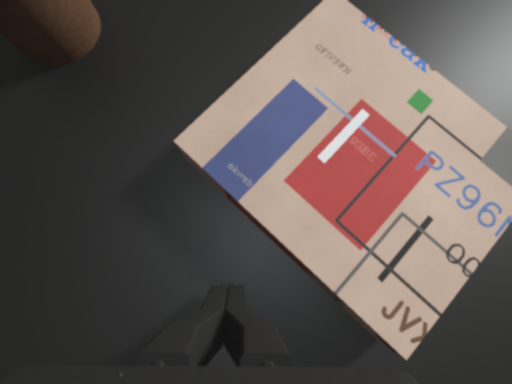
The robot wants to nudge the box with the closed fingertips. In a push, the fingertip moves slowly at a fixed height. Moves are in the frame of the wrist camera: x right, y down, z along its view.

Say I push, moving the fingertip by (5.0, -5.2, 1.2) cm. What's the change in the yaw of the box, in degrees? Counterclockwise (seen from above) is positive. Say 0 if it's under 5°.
0

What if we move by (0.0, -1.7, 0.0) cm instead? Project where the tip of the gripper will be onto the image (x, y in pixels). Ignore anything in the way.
(228, 269)

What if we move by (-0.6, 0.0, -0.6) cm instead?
(216, 304)

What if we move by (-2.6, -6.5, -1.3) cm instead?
(174, 181)
